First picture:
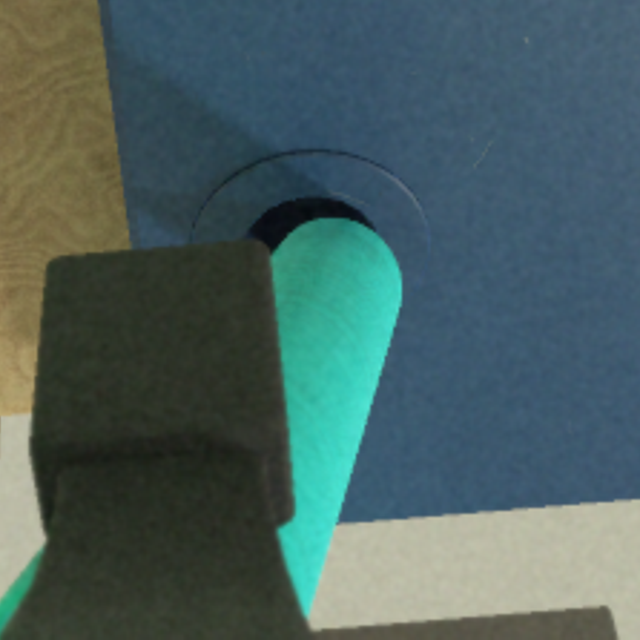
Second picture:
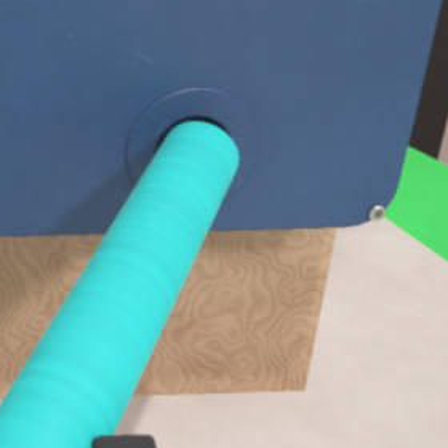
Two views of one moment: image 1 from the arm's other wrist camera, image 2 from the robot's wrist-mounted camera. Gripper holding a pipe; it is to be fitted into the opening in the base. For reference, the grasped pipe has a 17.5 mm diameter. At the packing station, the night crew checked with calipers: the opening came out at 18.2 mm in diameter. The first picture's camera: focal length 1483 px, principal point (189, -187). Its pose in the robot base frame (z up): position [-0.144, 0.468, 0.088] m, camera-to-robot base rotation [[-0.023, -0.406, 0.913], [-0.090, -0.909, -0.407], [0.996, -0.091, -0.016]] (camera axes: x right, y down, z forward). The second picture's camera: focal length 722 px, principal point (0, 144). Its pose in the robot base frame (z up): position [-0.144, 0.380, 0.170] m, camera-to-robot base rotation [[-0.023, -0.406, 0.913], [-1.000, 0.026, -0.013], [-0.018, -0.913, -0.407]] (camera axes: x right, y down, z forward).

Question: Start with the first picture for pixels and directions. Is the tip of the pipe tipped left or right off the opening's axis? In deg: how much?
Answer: Right, 8°

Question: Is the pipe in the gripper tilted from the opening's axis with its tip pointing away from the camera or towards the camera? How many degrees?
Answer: Away, 31°
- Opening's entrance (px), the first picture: (310, 253)
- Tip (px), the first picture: (334, 285)
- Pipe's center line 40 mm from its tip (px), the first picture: (293, 365)
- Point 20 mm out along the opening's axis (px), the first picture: (326, 363)
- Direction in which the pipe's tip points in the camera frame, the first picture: [0.20, 0.10, 0.97]
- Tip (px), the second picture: (200, 154)
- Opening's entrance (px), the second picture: (193, 151)
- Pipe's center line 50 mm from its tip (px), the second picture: (123, 296)
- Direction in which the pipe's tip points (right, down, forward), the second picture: [0.48, -0.52, 0.71]
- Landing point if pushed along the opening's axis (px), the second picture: (192, 142)
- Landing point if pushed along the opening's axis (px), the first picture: (329, 249)
